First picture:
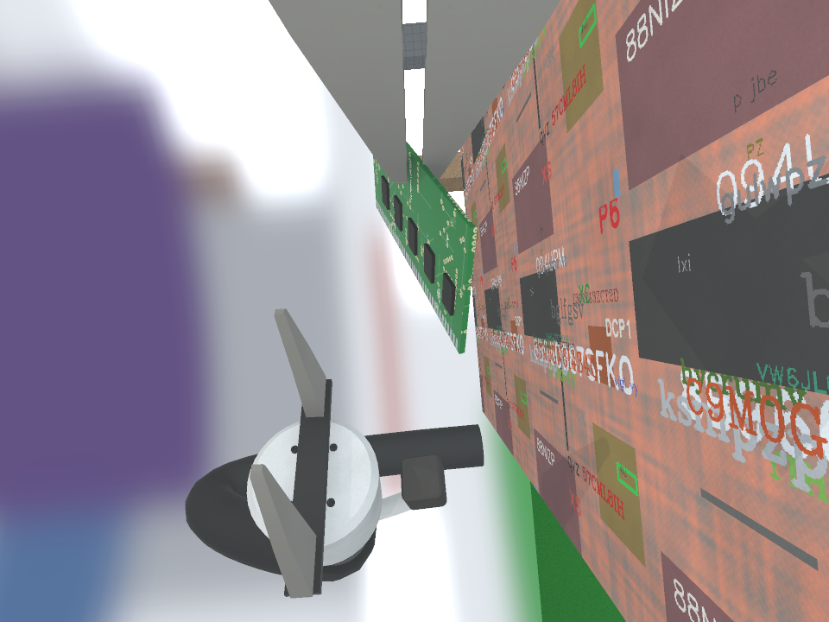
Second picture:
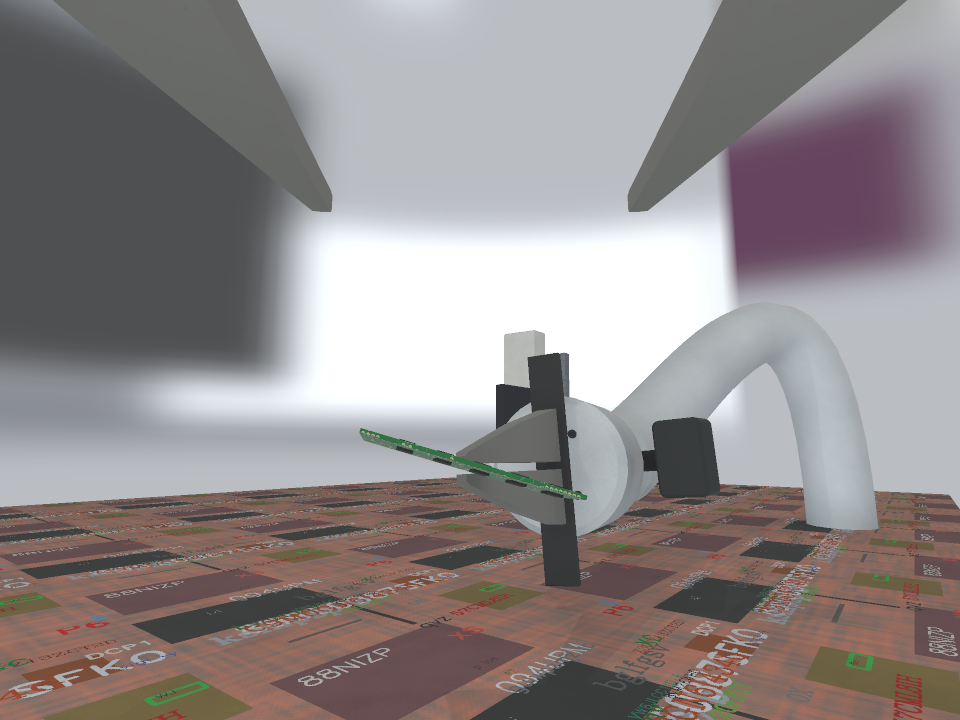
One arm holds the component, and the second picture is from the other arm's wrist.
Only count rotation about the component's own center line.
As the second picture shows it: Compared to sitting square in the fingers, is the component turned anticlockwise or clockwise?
clockwise
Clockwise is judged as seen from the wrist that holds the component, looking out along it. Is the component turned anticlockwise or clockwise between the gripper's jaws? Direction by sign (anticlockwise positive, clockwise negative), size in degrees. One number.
+19
